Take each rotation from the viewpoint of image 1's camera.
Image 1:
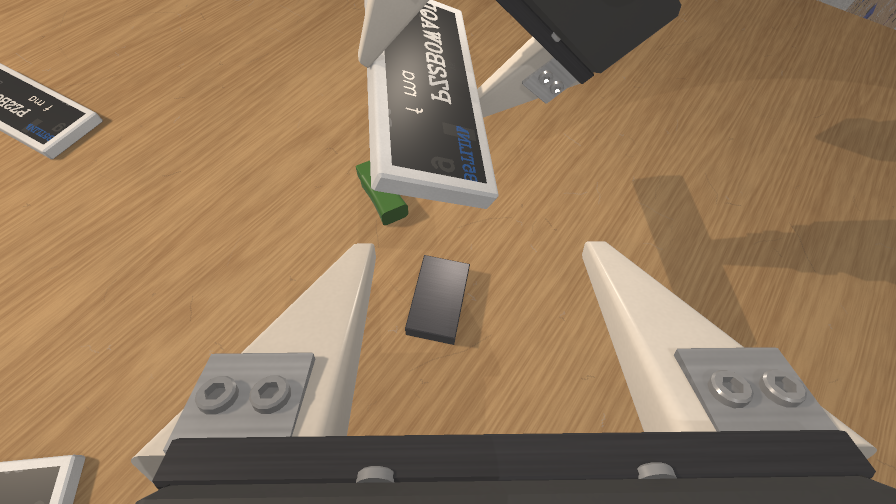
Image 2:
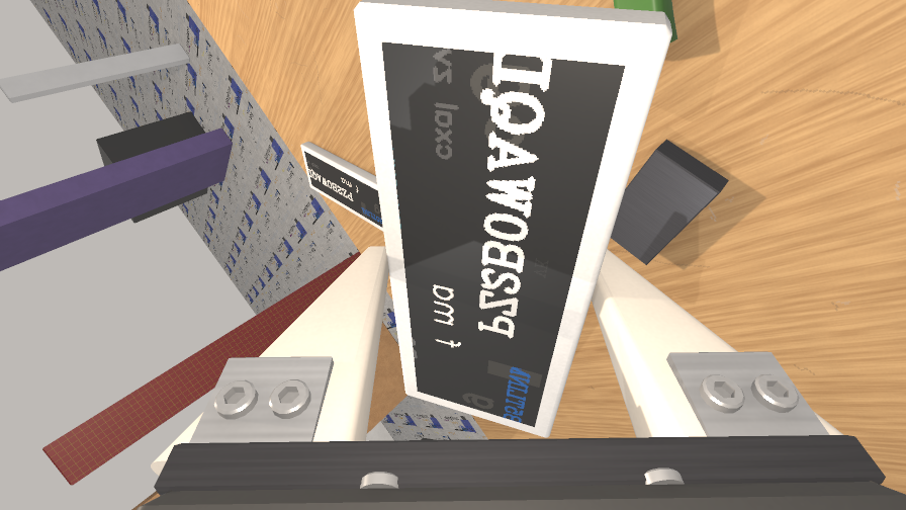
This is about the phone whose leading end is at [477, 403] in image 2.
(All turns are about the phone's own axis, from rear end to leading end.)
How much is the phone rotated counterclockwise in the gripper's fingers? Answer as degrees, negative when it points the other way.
19
